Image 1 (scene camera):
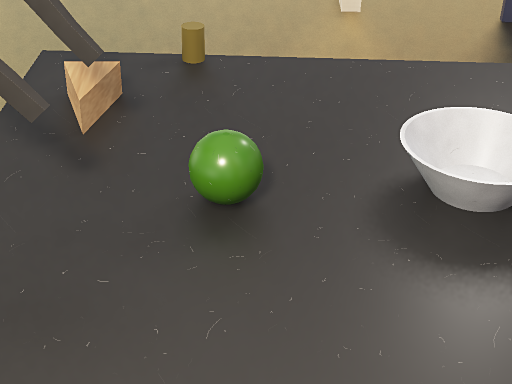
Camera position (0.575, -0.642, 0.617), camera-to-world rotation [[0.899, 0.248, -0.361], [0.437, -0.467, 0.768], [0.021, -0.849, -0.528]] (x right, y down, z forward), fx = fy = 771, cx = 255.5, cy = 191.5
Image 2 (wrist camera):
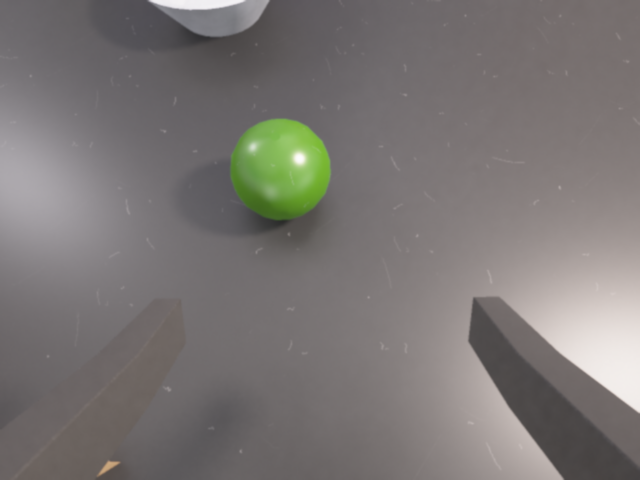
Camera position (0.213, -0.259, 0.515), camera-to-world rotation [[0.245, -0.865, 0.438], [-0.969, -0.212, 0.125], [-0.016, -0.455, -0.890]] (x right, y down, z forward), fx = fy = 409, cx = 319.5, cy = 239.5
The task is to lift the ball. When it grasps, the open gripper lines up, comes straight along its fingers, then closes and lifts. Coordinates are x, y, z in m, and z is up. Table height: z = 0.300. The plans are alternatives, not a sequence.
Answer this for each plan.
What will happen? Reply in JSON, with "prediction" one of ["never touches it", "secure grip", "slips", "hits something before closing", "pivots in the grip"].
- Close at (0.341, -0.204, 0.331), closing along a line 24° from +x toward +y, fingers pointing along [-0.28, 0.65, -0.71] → {"prediction": "secure grip"}
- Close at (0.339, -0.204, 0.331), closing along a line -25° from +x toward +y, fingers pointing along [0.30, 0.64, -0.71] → {"prediction": "secure grip"}
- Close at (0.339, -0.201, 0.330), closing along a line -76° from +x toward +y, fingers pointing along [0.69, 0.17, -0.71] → {"prediction": "secure grip"}
